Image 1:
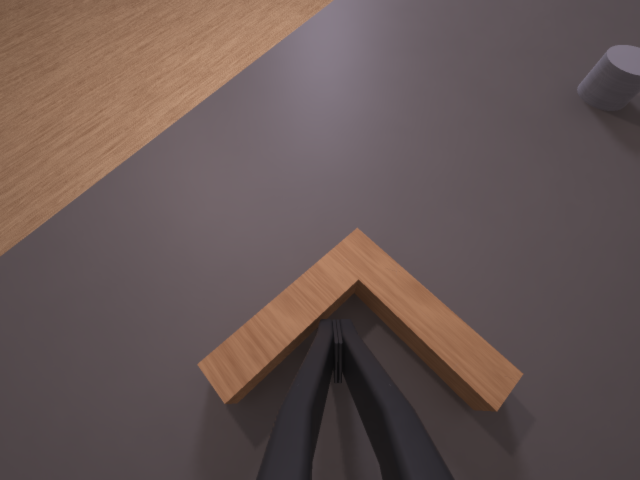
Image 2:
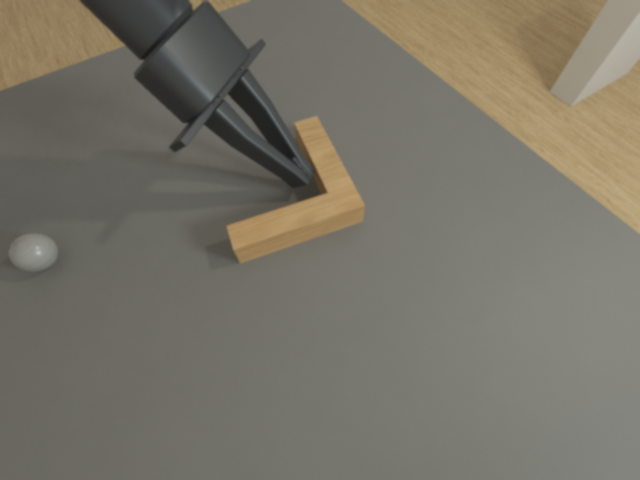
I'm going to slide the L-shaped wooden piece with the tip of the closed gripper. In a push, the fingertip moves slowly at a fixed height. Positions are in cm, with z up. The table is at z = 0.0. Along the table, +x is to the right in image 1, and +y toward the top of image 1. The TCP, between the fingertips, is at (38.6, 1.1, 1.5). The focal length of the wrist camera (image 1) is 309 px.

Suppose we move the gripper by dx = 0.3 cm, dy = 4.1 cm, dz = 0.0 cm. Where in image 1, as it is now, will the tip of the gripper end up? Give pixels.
(338, 271)

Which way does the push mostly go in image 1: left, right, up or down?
up

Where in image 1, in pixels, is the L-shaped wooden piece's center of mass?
(355, 317)

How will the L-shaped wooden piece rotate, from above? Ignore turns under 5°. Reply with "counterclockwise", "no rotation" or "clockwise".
clockwise

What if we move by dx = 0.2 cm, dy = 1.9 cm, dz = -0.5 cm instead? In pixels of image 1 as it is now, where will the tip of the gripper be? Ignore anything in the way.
(337, 308)
